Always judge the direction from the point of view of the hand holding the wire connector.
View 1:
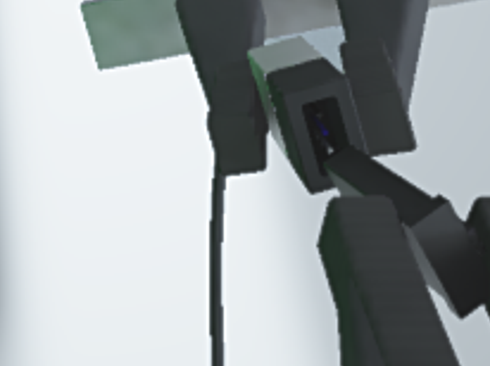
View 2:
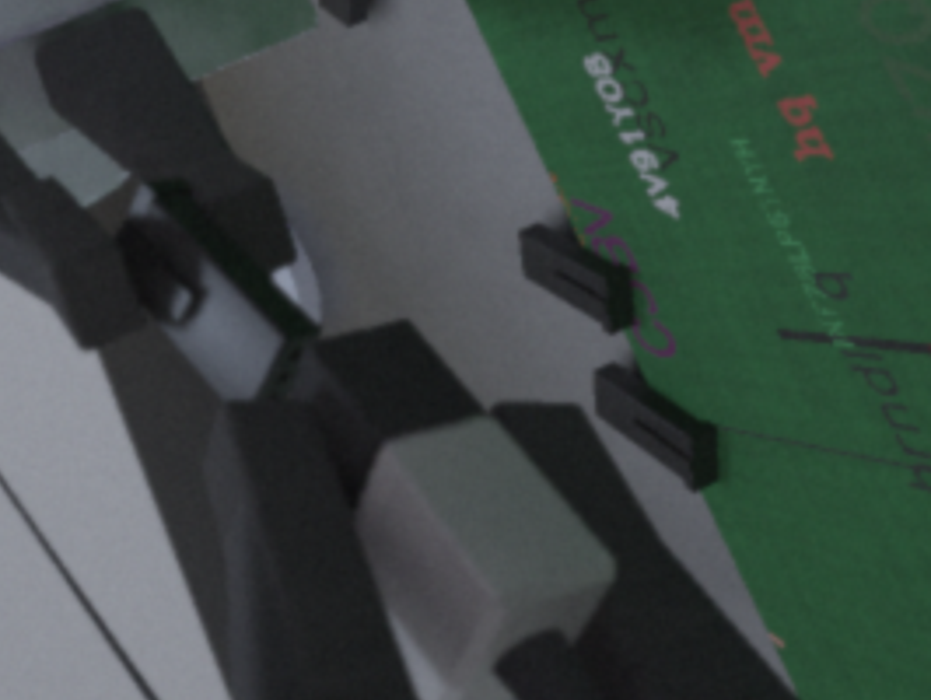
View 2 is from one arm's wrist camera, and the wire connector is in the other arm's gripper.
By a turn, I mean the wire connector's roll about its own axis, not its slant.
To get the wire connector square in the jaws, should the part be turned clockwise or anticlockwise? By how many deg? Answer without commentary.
clockwise, 30°
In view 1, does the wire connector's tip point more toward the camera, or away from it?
away
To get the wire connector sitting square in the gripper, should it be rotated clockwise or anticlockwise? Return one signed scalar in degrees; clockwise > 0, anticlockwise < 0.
30
